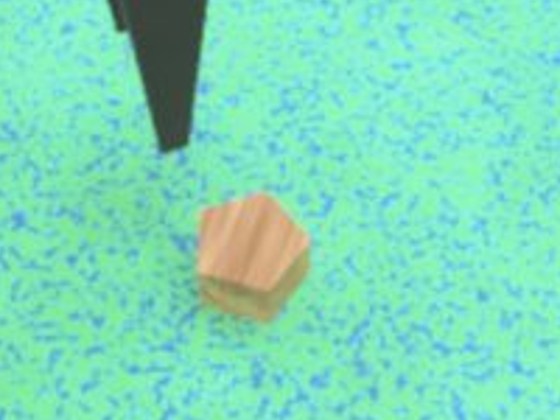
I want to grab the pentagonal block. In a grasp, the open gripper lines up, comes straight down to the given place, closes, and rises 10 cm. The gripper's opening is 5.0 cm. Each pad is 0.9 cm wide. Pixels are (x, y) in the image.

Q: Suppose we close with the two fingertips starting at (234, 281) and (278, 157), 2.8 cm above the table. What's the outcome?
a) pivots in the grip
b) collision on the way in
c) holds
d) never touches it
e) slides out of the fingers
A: d
